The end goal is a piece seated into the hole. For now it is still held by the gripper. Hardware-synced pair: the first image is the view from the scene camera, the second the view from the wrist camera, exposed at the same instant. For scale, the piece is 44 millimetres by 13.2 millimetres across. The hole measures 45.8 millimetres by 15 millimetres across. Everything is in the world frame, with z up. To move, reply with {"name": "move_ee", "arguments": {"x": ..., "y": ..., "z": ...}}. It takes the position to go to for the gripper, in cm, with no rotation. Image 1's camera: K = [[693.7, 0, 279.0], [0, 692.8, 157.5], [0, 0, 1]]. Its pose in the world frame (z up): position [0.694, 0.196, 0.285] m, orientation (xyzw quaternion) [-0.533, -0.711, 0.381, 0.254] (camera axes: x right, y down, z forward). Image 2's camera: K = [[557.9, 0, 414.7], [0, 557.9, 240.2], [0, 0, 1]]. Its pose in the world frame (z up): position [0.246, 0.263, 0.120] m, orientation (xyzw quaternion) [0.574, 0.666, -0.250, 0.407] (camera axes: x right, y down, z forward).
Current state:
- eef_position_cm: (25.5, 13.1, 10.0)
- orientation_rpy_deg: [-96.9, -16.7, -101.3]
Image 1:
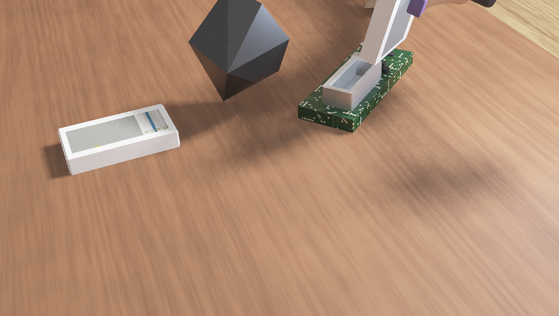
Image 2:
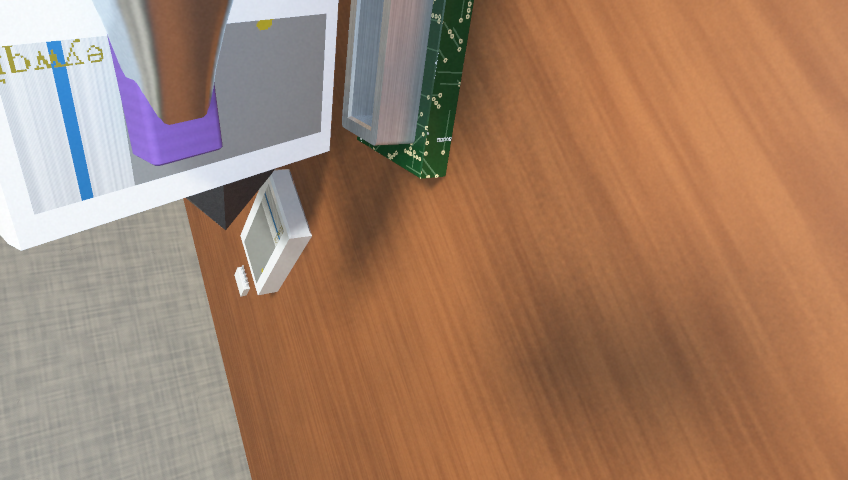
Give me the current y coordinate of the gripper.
13.1

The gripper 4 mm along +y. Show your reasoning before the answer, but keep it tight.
Now at (25.5, 13.1, 10.0)
Move by (0.0, 0.4, 0.0)
x: 25.5 + 0.0 = 25.5
y: 13.1 + 0.4 = 13.5
z: 10.0 + 0.0 = 10.0
Answer: {"name": "move_ee", "arguments": {"x": 25.5, "y": 13.5, "z": 10.0}}
